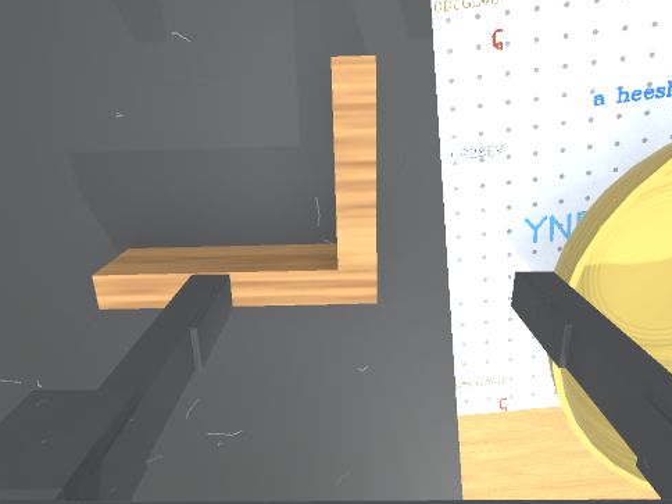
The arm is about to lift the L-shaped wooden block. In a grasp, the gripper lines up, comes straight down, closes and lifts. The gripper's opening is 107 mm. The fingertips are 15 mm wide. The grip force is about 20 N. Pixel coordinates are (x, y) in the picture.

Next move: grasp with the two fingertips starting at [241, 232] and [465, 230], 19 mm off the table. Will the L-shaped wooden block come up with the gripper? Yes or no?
Yes
